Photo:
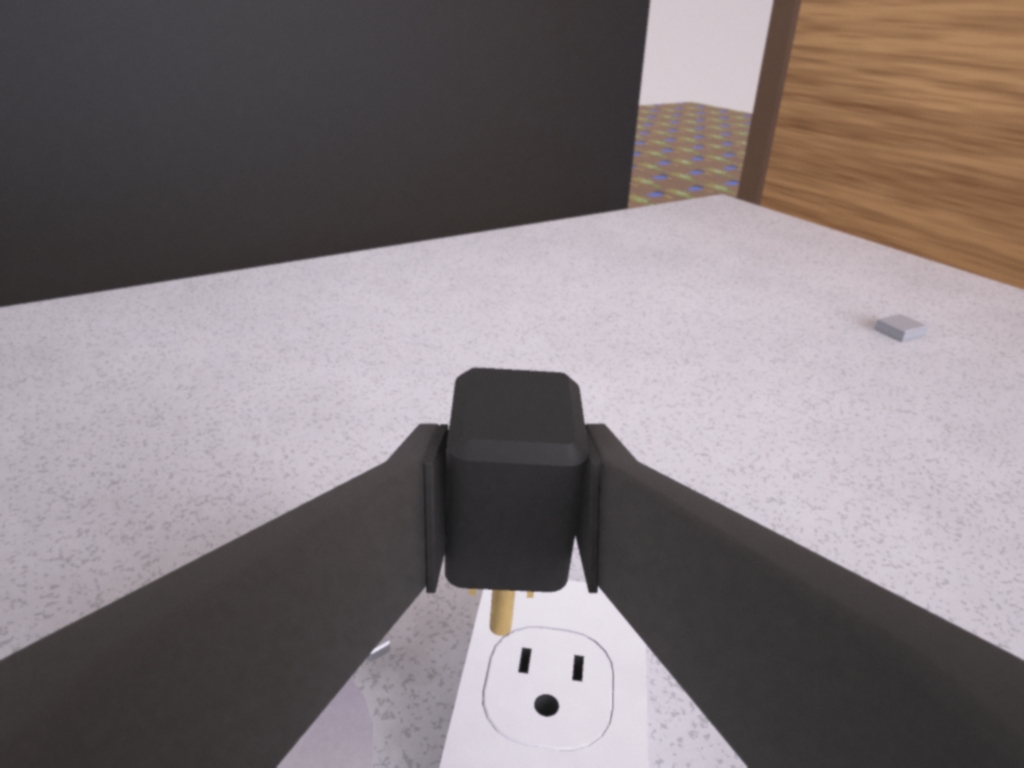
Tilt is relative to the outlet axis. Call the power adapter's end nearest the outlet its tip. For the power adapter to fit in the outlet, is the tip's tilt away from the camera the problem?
Yes

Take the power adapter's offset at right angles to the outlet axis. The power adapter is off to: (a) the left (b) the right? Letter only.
a

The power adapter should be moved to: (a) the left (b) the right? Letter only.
b

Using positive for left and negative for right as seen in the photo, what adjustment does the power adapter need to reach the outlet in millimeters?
-11.7 mm

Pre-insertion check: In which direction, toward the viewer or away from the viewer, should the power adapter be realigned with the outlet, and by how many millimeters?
Toward the viewer, 1.8 mm

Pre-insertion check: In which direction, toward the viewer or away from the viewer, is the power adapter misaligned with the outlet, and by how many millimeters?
Away from the viewer, 1.8 mm

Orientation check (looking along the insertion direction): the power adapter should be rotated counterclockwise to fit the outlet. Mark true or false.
False

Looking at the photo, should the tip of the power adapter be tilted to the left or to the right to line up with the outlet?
To the right.

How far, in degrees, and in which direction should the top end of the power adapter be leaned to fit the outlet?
3° to the left
